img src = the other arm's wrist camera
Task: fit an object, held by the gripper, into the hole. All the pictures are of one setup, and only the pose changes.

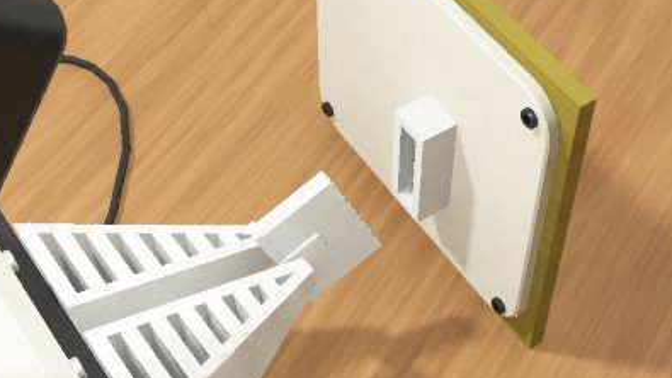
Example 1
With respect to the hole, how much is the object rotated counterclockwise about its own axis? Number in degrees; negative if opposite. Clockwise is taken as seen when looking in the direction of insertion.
19
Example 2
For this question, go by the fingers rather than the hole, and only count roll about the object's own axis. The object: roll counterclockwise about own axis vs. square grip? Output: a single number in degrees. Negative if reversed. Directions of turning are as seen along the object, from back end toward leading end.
10
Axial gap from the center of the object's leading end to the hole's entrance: 15 mm

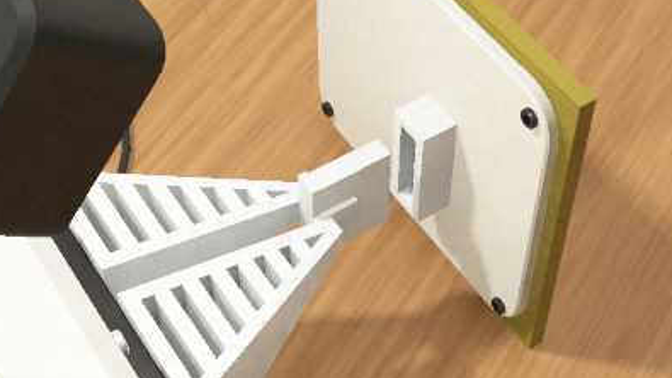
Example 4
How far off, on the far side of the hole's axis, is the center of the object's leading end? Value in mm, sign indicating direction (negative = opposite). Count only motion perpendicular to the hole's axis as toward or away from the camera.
0
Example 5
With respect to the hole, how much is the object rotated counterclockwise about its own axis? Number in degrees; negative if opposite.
0
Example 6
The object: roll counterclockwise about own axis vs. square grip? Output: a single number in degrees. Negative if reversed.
0
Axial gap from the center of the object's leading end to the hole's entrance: 6 mm

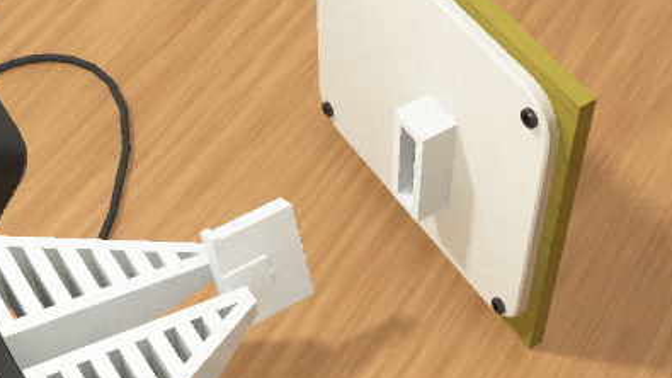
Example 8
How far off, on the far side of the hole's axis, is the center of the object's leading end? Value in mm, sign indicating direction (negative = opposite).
11
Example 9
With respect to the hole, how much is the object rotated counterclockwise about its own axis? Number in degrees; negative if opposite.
26
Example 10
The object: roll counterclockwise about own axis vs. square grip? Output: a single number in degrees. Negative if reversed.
26
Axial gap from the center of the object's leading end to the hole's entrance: 27 mm

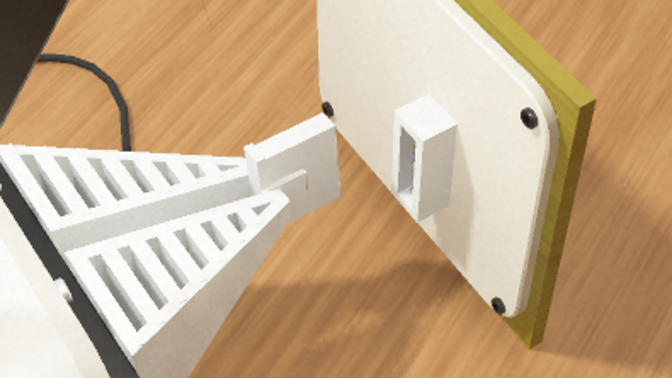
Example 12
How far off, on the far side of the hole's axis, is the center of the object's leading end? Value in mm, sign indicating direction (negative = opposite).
10
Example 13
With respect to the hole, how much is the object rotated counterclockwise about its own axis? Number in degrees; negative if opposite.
5
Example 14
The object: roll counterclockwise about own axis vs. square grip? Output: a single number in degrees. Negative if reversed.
0
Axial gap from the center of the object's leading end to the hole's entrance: 10 mm

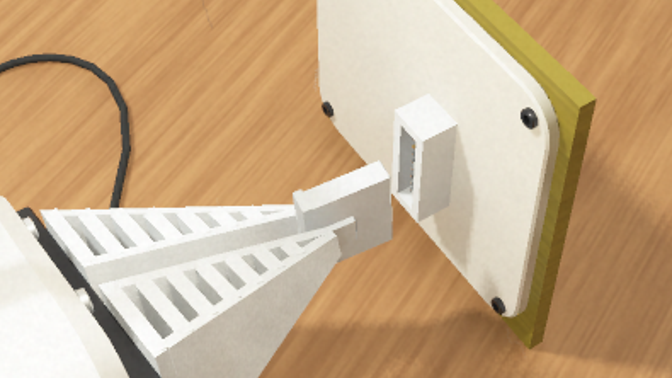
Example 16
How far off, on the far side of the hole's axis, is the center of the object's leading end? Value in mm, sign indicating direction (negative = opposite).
-3
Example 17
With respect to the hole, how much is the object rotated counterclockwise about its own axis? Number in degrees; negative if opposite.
-1
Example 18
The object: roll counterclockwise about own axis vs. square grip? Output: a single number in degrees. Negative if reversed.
-24
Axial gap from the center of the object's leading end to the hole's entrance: 9 mm

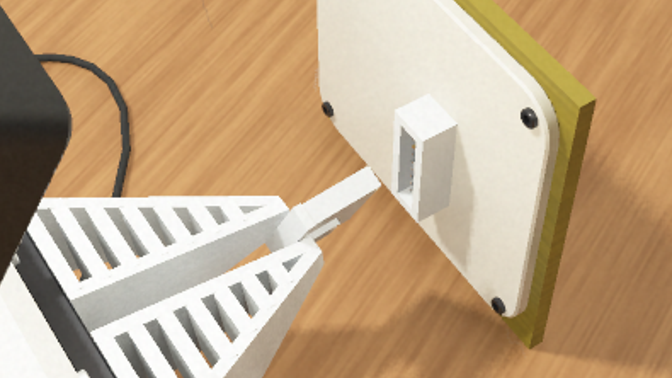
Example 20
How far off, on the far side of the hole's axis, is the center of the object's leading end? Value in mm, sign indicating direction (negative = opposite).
0
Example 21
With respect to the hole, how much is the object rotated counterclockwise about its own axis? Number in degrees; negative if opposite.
-25
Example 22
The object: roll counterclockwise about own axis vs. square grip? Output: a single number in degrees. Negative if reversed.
-25
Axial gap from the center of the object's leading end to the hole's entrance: 12 mm
